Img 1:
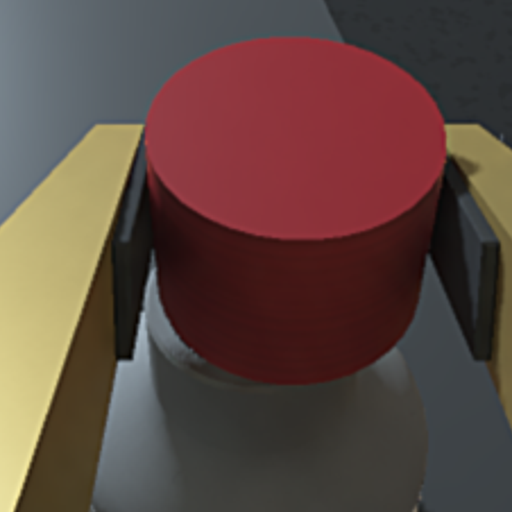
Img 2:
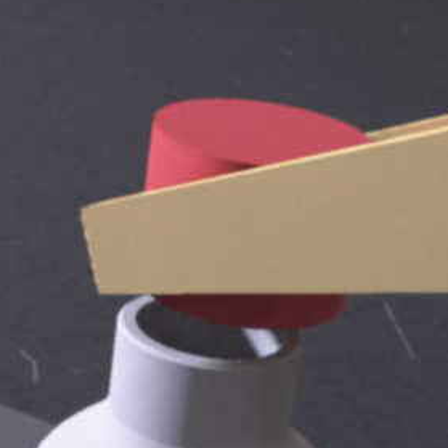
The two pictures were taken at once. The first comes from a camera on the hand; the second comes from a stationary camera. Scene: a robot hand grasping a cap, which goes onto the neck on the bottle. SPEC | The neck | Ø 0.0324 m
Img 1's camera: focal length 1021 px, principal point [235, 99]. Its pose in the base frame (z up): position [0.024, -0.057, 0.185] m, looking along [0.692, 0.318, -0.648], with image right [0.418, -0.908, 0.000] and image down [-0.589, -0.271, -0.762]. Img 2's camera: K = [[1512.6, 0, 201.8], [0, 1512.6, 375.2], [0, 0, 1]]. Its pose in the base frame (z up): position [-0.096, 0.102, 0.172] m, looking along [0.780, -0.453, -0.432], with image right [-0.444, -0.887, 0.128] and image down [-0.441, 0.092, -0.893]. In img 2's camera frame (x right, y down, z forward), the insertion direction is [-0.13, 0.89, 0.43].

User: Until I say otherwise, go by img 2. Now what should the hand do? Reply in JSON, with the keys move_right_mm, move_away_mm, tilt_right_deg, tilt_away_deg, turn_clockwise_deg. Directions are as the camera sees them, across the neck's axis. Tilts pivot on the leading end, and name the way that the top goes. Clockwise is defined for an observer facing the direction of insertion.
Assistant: {"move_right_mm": -4.2, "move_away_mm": -2.5, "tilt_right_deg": 0, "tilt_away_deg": 0, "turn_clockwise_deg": 0}
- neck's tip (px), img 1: [255, 295]
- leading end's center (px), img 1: [287, 273]
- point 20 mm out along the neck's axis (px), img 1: [256, 199]
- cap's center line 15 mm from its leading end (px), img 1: [291, 199]
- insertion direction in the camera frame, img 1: [0.00, 0.76, 0.65]
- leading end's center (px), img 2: [241, 286]
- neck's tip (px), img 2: [211, 325]
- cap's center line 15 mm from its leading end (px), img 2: [253, 204]
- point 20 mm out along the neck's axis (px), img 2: [226, 218]
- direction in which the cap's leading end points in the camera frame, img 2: [-0.13, 0.89, 0.43]
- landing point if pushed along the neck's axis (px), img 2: [235, 323]
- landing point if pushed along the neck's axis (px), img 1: [286, 306]
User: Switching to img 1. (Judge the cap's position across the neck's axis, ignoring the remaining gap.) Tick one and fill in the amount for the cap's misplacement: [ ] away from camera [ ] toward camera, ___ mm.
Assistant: Toward camera, 1.8 mm
